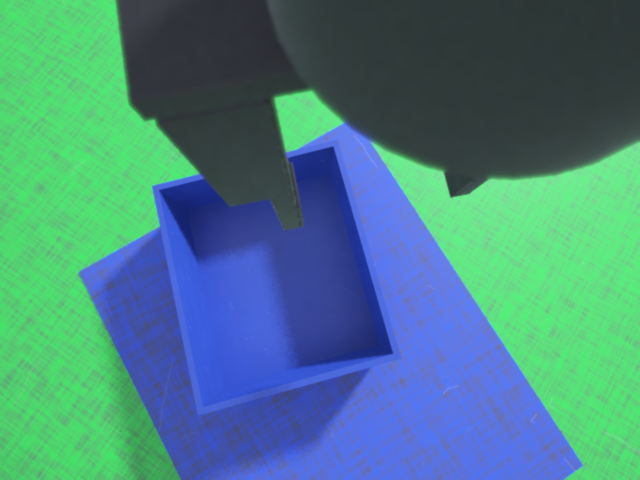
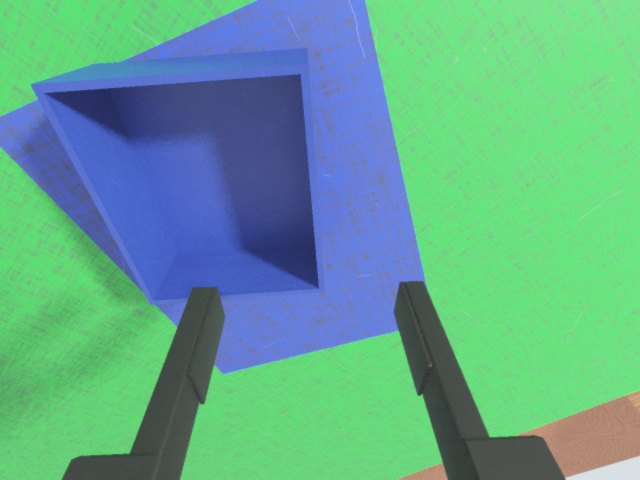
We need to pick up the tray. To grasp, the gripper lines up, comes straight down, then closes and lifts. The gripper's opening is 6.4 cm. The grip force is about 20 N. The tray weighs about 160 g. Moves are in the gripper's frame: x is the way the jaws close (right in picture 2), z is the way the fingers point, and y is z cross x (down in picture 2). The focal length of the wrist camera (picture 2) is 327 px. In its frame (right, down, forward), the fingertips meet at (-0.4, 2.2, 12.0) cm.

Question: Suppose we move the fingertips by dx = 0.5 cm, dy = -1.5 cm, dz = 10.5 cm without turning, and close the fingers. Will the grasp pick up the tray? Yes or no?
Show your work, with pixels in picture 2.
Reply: Open fingertips: (260, 152) and (367, 150)
Their height above the table: 3.8 cm
Way in: clear.
The fingers overlap it by 2.0 cm from their tips.
Width at the pads: 0.4 cm
Once gripped, the pads press on it head-on.
Weight: about 160 g
Center of mass: (223, 183), 6.7 cm horizontally from the middle of where it's gripped
The pads can hold that.
Answer: Yes

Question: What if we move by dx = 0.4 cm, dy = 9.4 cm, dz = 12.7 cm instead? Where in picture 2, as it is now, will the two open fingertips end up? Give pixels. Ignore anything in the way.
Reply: (275, 265) and (350, 263)

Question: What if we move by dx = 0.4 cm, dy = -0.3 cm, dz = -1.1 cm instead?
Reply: (226, 320) and (417, 314)

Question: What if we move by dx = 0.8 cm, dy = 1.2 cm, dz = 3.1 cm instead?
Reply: (256, 269) and (394, 266)

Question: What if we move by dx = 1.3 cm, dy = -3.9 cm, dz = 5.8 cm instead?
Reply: (263, 141) and (408, 139)

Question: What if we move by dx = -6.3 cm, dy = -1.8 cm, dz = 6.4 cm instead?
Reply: (108, 180) and (243, 178)

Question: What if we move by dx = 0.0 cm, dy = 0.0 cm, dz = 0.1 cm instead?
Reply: (221, 300) and (394, 295)

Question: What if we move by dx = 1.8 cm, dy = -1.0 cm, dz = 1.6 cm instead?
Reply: (271, 253) and (435, 248)
